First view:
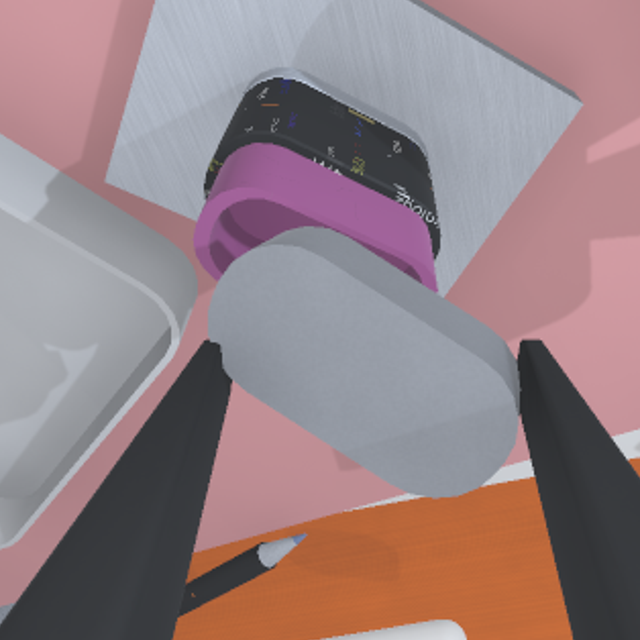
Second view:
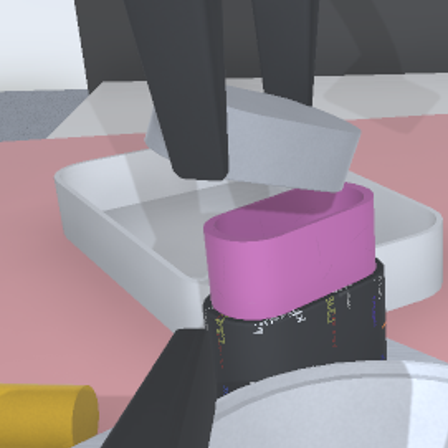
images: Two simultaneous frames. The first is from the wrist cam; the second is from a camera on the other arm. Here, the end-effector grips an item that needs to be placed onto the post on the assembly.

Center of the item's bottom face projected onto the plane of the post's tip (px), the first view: (378, 296)
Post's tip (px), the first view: (319, 272)
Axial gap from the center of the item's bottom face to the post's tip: 15.8 mm

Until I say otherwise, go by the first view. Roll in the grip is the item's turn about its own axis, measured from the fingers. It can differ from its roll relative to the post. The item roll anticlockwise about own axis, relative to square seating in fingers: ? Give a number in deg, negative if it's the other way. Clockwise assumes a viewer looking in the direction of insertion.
-30
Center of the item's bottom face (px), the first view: (379, 342)
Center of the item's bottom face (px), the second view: (248, 166)

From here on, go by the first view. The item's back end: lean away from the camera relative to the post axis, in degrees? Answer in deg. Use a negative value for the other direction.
-17

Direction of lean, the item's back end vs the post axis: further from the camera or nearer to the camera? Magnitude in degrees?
Nearer, 17°

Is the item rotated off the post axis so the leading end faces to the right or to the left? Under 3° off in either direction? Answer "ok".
Right

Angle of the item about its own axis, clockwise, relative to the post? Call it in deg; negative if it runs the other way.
0

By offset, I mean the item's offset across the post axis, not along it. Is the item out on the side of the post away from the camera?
Yes

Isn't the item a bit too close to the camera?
No
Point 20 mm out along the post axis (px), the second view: (286, 137)
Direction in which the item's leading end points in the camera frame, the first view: [0.23, -0.34, 0.91]
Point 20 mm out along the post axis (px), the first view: (312, 331)
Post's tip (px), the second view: (291, 209)
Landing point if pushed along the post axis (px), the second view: (253, 223)
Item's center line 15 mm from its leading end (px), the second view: (265, 110)
